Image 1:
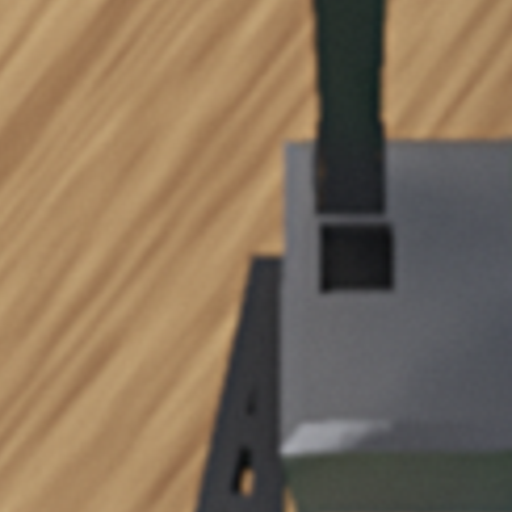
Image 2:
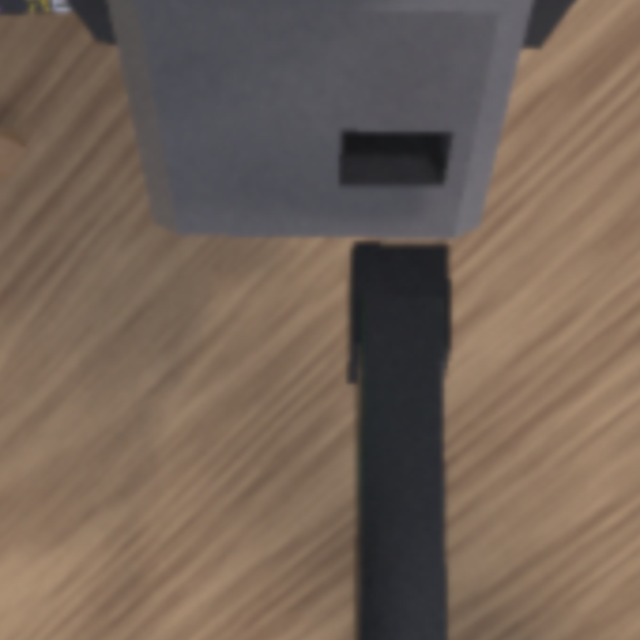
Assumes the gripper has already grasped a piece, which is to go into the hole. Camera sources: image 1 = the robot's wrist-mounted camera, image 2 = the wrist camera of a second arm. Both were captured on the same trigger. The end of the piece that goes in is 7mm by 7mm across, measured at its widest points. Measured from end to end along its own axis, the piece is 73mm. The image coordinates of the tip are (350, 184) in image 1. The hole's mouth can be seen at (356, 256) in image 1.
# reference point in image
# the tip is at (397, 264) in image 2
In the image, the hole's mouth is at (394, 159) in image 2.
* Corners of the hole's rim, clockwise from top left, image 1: (318, 222), (393, 221), (394, 292), (318, 292)
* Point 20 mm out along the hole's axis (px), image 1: (354, 178)
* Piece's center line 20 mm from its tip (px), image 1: (349, 104)
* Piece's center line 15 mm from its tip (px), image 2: (398, 456)
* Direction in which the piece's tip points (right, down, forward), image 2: [0.03, -0.89, 0.46]
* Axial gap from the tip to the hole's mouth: 5.5 mm
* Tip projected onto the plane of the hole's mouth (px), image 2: (396, 199)
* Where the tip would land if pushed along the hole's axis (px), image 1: (350, 205)
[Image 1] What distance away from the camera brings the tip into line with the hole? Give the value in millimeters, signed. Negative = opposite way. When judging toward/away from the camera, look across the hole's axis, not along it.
-5.8
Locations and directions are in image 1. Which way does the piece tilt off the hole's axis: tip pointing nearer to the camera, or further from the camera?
Further
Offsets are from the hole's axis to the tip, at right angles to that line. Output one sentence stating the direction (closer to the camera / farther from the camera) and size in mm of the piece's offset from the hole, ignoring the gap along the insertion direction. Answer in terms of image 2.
The piece is 5.8 mm farther from the camera.
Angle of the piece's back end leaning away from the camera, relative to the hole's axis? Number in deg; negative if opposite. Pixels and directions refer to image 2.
-3
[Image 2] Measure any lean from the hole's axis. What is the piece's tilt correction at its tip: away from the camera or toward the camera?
The tip needs 3° toward the camera.
